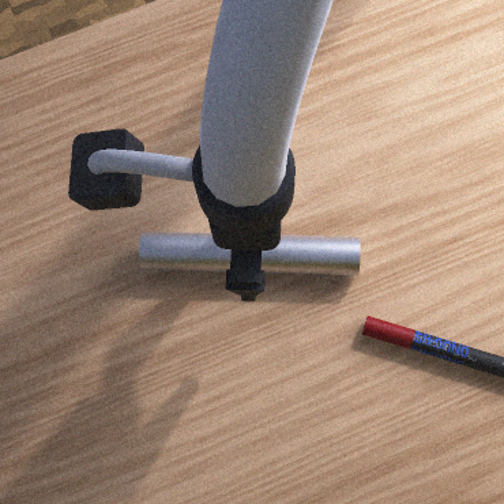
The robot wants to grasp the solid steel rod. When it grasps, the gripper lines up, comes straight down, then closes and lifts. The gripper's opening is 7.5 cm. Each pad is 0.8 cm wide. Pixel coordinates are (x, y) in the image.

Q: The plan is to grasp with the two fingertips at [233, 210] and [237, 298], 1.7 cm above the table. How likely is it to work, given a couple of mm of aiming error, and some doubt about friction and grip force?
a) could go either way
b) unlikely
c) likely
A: a
